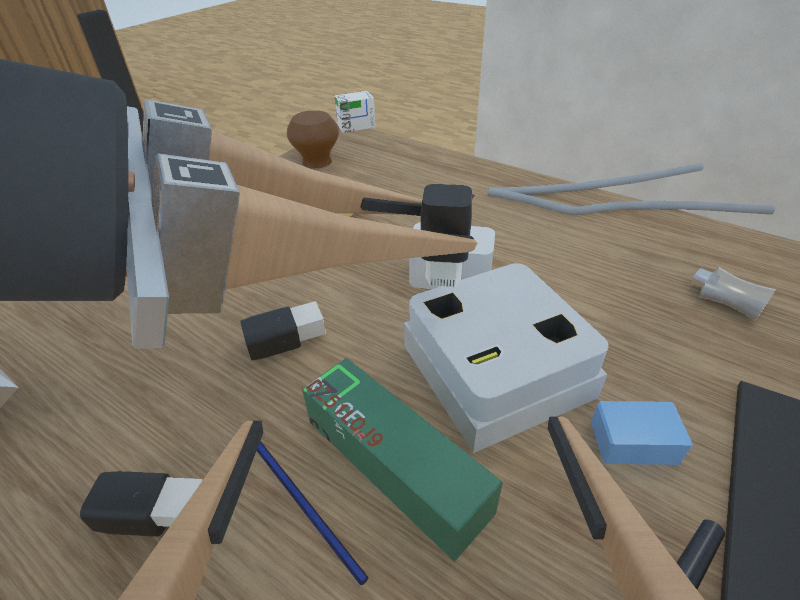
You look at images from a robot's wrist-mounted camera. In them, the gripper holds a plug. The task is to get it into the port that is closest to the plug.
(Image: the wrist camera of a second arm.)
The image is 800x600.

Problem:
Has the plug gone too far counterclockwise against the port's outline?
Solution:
No

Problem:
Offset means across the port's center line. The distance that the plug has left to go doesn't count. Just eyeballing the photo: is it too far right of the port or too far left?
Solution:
It's too far left.

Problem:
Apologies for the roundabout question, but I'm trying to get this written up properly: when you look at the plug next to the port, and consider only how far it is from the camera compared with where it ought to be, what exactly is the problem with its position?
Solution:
It's too close to the camera
